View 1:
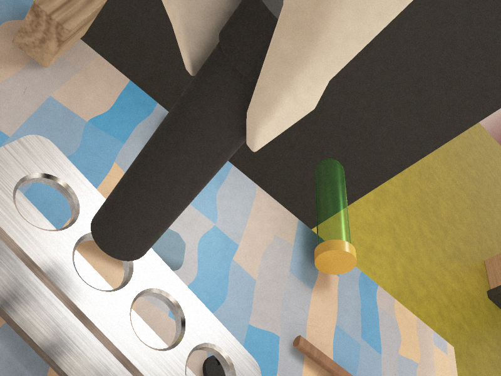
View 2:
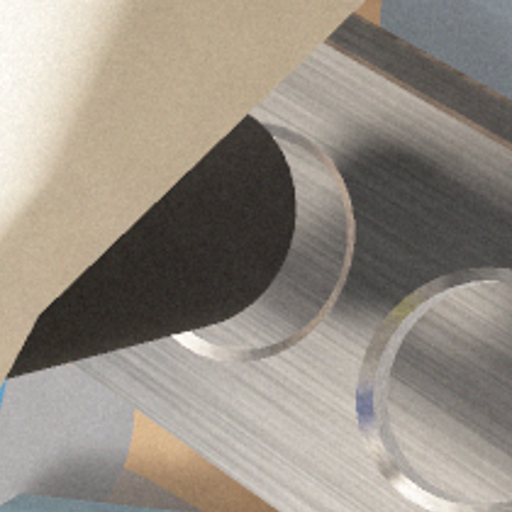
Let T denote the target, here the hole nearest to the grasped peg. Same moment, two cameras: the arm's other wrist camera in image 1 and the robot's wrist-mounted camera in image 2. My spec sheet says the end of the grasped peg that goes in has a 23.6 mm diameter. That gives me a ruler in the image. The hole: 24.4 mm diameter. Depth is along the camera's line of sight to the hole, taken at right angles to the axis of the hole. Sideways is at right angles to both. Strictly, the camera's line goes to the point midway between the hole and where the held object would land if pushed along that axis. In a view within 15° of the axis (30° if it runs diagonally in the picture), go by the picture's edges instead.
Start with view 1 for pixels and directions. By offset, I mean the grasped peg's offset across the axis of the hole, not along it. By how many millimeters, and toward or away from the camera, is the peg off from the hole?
4.7 mm toward the camera.

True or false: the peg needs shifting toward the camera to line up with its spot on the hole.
False

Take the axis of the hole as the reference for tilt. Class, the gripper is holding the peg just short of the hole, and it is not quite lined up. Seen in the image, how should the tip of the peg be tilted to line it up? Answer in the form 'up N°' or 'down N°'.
up 6°

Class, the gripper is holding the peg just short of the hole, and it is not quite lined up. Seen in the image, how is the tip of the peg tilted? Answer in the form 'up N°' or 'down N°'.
down 6°

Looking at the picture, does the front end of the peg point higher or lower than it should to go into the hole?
lower
